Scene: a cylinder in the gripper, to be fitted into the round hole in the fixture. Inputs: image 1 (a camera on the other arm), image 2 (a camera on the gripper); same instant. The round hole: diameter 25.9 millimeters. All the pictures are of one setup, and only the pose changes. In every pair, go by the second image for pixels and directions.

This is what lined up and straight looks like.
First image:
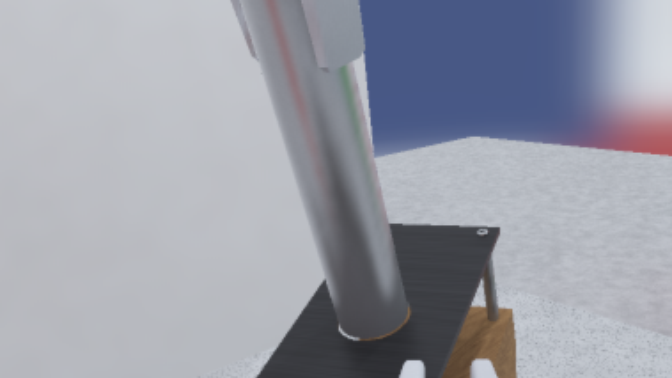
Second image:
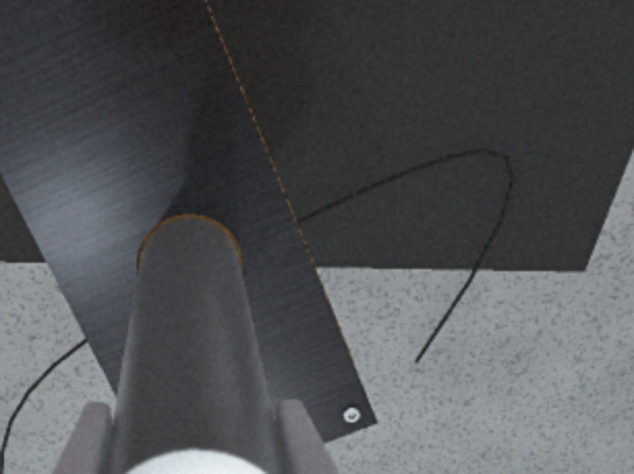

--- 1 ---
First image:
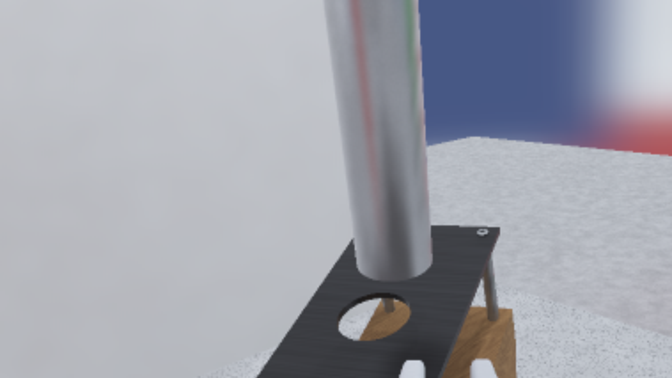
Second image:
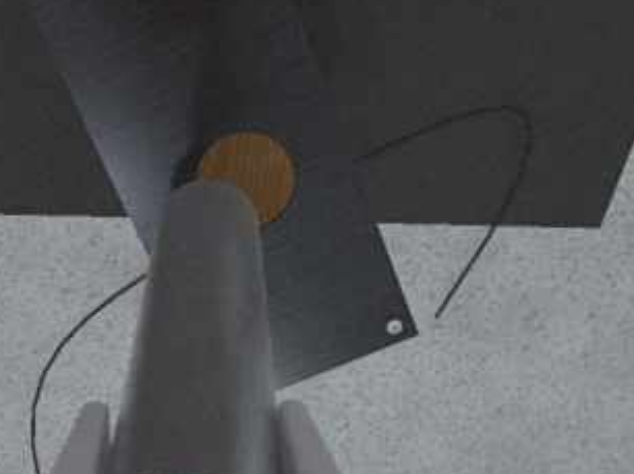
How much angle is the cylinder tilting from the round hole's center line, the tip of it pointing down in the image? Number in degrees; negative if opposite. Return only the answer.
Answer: -6.3
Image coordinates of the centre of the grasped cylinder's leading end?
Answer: [207, 227]
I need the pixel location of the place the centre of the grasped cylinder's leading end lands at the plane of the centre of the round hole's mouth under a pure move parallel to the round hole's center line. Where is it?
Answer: [205, 206]

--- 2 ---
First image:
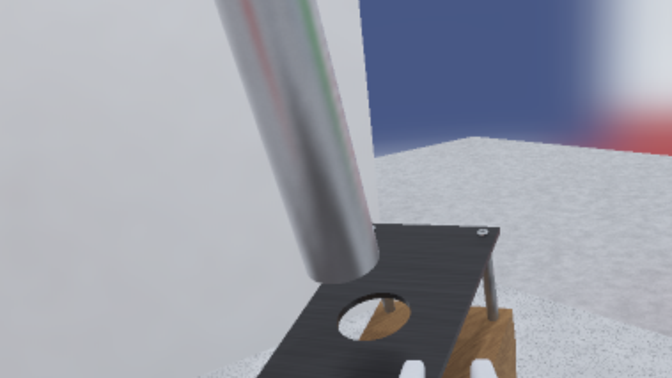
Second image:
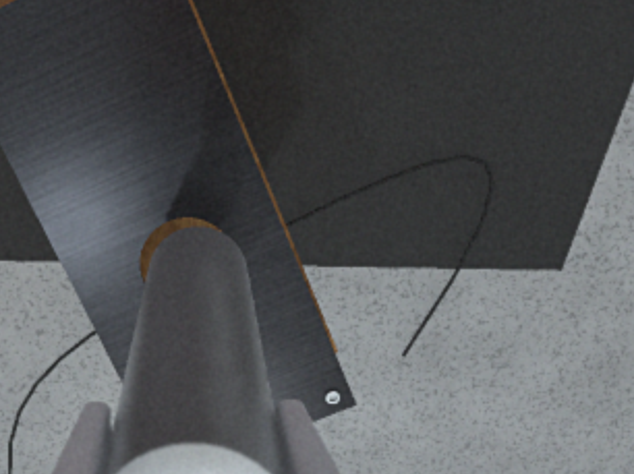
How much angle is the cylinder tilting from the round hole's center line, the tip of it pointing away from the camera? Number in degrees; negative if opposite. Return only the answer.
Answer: 1.5
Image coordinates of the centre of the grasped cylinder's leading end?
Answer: [197, 275]
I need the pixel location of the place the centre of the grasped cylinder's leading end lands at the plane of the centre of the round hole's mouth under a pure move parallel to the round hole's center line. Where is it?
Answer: [196, 248]

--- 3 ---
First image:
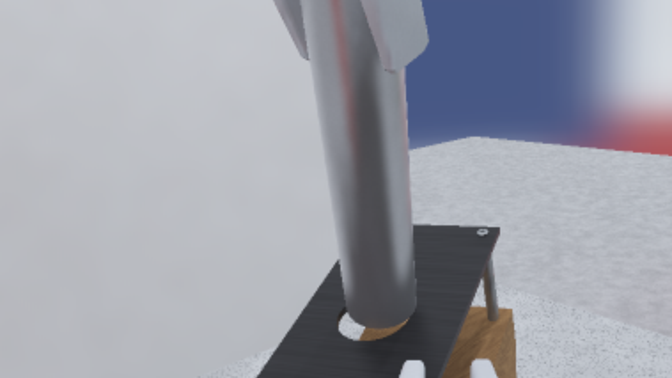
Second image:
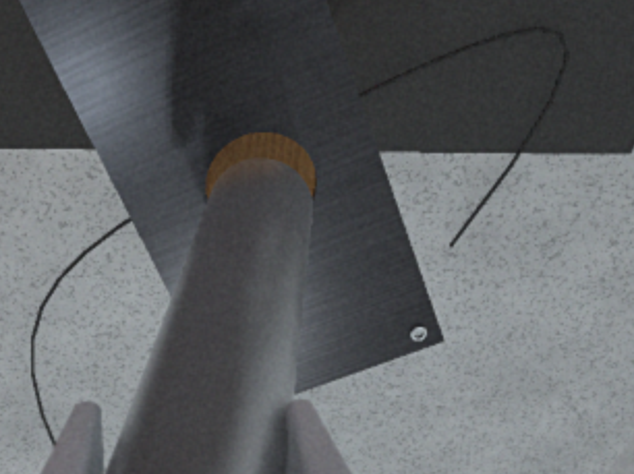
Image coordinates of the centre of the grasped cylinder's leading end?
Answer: [260, 207]
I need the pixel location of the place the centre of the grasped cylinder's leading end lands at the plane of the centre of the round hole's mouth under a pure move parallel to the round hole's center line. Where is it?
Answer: [259, 204]

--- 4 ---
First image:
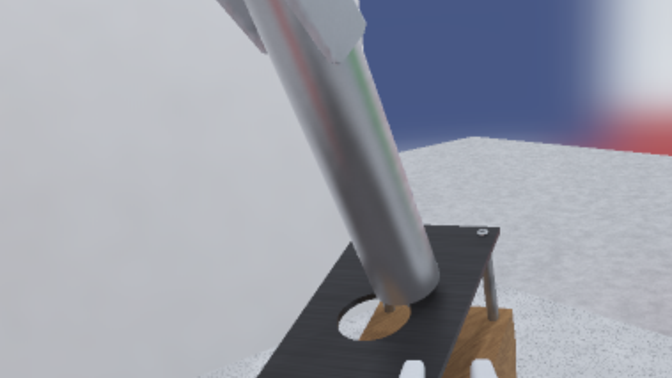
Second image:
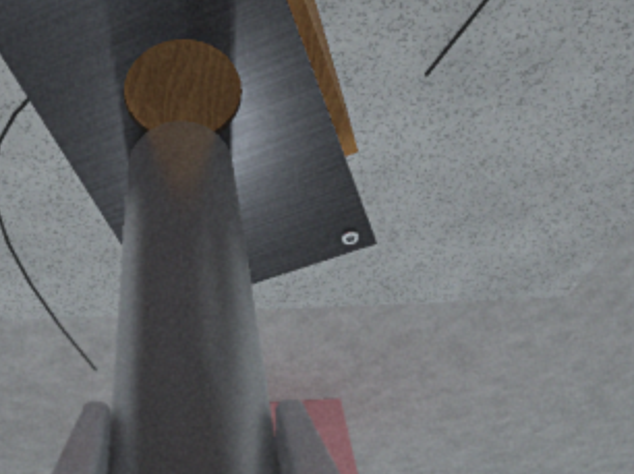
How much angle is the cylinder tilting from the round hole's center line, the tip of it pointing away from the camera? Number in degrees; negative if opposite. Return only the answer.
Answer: 8.6
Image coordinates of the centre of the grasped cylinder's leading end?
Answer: [180, 170]
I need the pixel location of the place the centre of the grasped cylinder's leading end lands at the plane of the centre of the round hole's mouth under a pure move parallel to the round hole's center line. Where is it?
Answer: [180, 161]
